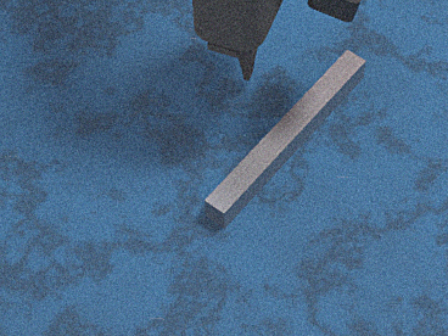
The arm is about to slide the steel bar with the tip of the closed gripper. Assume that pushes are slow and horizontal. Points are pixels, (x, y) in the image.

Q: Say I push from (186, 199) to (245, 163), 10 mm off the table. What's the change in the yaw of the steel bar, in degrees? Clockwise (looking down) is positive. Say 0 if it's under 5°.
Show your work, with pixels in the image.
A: In the image, it goes mostly right.
The center of mass is at (288, 135).
The push's line passes through the center of mass.
Pushing right, through the center of mass, slides it with almost no turn.
Answer: 0
